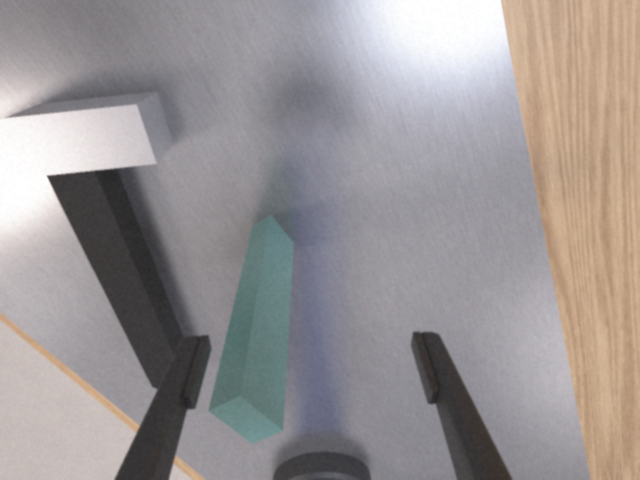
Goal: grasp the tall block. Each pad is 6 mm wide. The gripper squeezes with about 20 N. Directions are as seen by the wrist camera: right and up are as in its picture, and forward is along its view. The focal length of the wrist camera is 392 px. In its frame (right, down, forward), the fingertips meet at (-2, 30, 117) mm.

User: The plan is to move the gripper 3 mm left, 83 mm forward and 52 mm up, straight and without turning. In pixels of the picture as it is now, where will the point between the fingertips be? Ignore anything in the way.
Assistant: (310, 196)

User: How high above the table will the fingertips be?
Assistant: 7 mm

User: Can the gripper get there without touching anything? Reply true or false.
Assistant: true

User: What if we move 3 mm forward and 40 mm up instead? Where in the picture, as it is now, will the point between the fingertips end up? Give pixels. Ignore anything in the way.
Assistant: (311, 207)

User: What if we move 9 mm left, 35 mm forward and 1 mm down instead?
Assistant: (289, 318)

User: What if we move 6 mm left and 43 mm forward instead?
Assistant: (299, 312)

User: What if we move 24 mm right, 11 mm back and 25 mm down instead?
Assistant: (400, 441)

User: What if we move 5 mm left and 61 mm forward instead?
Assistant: (304, 305)

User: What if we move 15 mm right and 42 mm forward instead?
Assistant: (350, 313)

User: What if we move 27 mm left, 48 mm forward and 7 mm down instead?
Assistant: (250, 327)

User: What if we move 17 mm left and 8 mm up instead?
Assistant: (256, 313)
